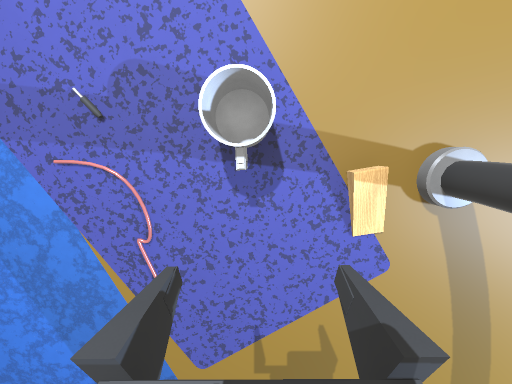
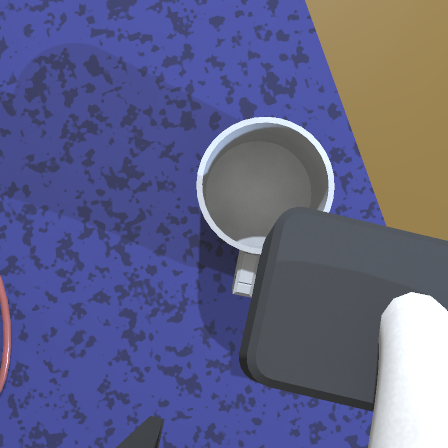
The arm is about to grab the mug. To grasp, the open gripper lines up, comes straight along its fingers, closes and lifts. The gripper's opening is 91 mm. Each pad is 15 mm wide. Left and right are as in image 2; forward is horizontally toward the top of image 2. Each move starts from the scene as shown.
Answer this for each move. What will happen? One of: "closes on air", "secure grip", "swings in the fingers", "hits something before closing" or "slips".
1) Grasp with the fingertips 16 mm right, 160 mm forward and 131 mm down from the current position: slips
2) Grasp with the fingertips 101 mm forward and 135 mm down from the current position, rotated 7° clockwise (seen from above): secure grip
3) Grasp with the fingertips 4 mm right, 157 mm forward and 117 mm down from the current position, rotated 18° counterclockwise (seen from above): closes on air
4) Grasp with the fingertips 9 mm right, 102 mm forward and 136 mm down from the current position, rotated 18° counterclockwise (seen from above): secure grip
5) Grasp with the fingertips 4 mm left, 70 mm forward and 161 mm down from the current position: secure grip
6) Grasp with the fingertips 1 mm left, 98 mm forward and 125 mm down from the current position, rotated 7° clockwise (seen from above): slips
